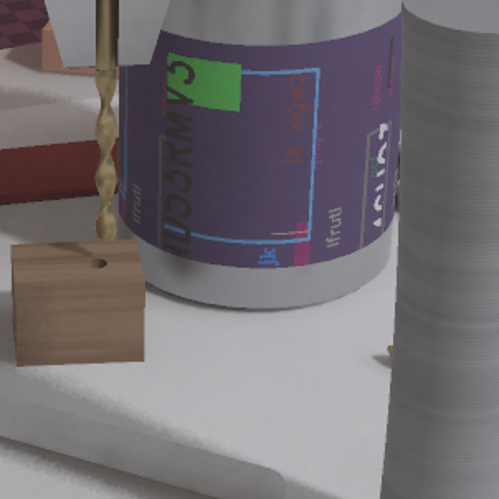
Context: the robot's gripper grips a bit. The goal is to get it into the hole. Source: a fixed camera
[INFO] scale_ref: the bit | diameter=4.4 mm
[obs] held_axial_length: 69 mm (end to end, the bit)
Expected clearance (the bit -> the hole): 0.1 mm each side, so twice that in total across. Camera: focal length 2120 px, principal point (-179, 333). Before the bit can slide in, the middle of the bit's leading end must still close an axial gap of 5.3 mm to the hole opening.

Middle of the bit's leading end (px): (105, 237)
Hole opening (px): (96, 263)
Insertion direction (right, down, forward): [0.07, 0.86, 0.50]
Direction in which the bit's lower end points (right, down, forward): [0.07, 0.86, 0.50]
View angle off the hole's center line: 61.7 degrees
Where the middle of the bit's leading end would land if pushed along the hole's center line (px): (105, 260)
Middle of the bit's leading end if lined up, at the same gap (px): (95, 241)

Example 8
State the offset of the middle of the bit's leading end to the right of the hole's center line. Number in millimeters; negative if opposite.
2.0

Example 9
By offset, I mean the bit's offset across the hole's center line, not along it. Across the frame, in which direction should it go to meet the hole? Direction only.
left

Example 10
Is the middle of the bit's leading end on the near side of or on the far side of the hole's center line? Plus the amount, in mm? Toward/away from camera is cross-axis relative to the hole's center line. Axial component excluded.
1.4 mm to the far side
